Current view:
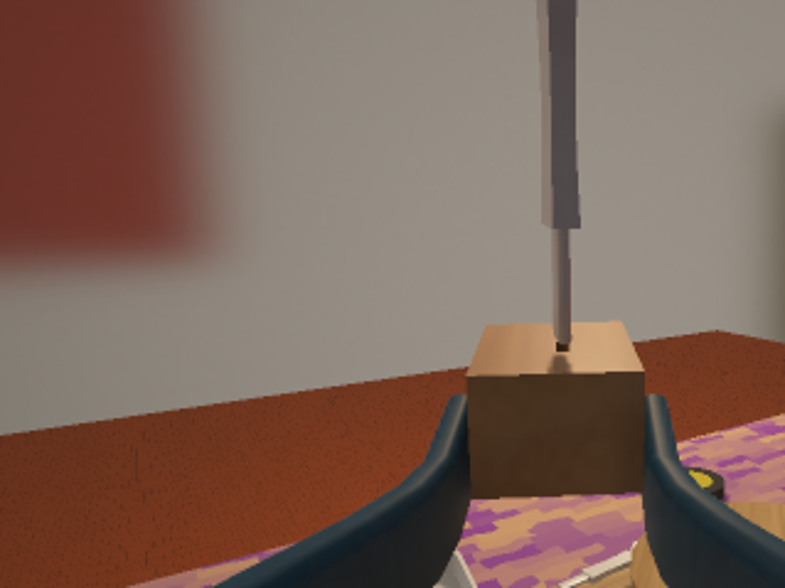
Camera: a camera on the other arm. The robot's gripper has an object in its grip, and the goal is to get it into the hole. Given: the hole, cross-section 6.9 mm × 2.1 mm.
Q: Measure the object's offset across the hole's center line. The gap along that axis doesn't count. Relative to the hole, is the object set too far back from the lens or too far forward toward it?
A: Too far forward toward the lens, 3.7 mm.
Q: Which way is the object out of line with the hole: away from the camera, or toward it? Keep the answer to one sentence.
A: It is out of line toward the camera.
